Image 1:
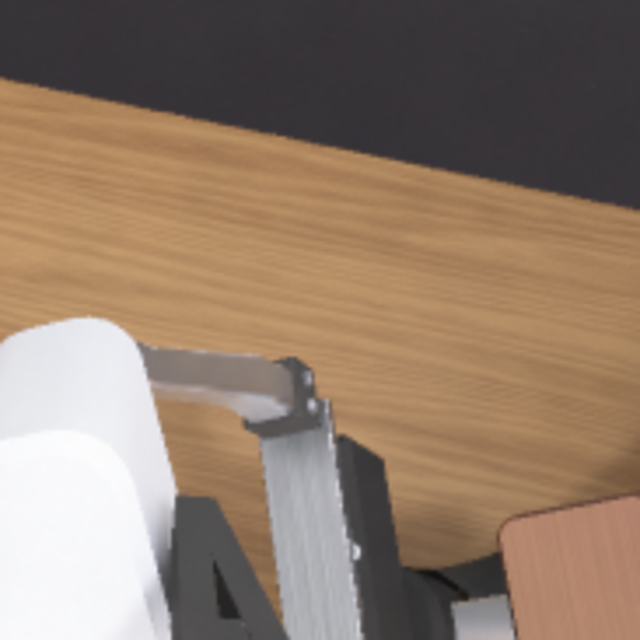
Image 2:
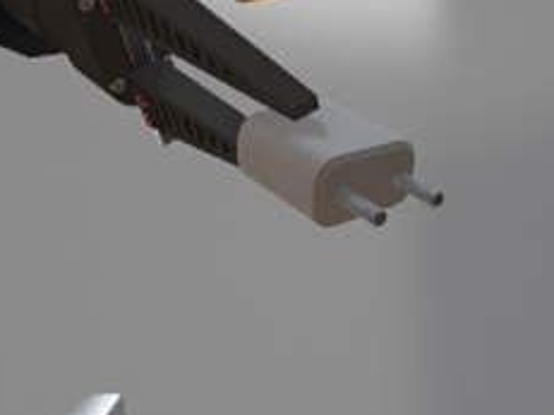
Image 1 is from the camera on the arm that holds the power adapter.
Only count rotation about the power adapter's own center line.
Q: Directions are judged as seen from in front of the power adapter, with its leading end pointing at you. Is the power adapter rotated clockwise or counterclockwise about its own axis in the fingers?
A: Clockwise

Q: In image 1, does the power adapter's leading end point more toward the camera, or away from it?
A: Away
